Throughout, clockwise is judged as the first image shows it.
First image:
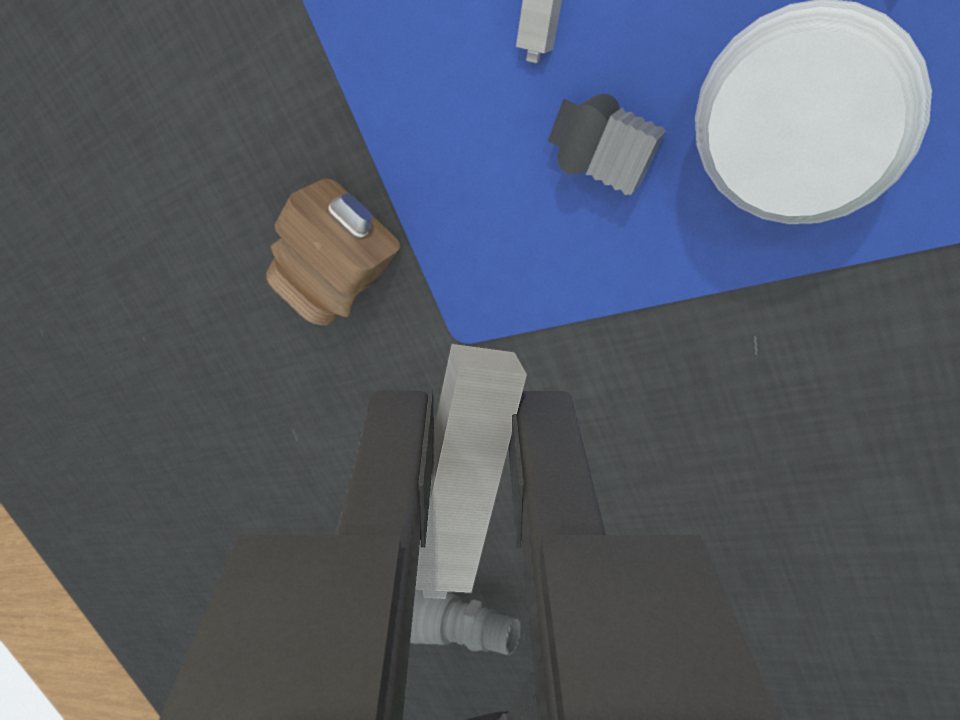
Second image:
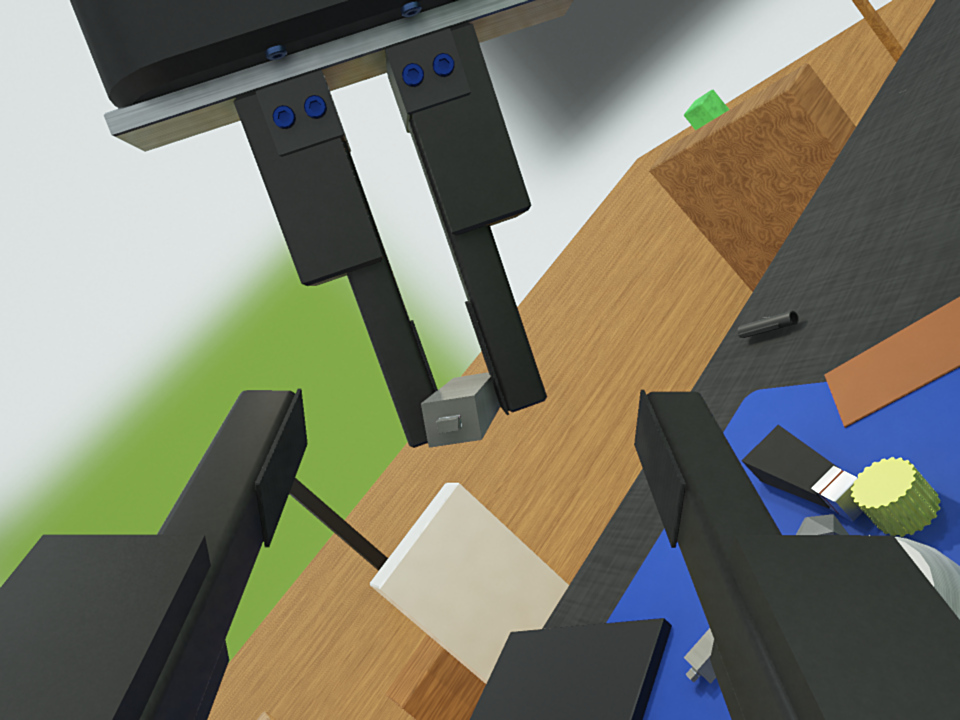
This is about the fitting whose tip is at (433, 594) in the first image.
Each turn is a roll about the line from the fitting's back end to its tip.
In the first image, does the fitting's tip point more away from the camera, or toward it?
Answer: Away
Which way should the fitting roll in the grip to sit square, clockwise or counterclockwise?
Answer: Clockwise
